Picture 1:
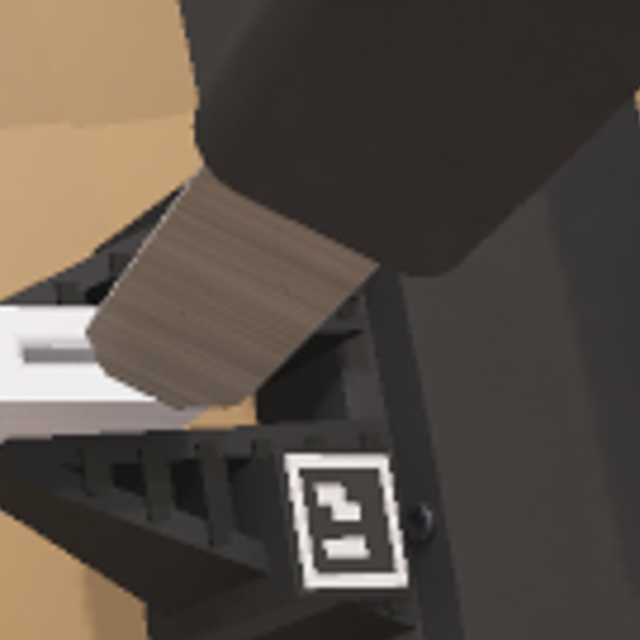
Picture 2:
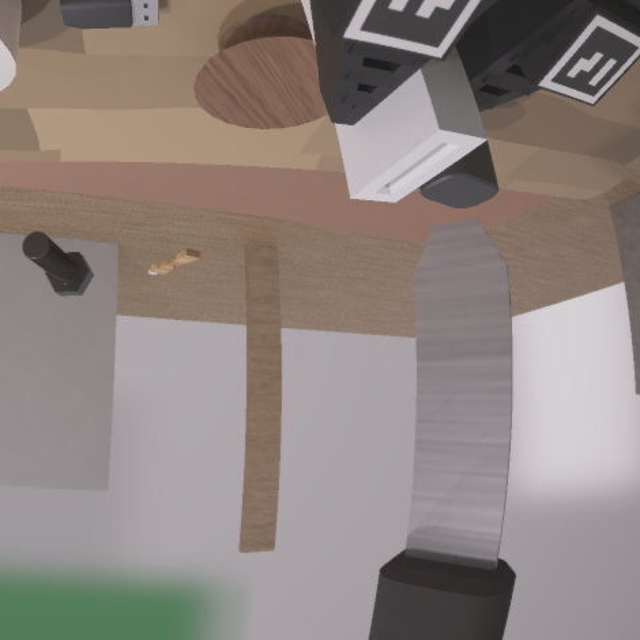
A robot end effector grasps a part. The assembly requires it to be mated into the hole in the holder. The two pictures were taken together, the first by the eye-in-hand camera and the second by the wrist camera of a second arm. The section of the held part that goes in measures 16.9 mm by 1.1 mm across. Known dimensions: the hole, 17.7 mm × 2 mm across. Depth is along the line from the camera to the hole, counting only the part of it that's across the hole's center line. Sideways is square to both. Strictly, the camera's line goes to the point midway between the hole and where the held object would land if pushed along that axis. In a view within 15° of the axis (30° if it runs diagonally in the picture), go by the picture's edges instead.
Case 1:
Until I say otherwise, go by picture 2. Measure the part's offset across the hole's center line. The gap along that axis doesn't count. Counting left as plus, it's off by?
-4.8 mm
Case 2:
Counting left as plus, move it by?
4.8 mm
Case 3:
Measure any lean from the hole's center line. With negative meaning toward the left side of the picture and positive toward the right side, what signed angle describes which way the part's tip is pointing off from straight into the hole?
+5°
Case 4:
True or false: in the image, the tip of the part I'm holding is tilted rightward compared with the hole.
True
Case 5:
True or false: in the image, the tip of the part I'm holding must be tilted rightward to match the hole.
False
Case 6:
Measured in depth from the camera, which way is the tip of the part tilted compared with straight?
Toward the camera
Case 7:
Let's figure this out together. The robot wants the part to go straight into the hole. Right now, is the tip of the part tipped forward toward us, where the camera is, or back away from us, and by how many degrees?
Forward toward us, 5 degrees.
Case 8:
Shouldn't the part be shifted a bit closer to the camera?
Yes
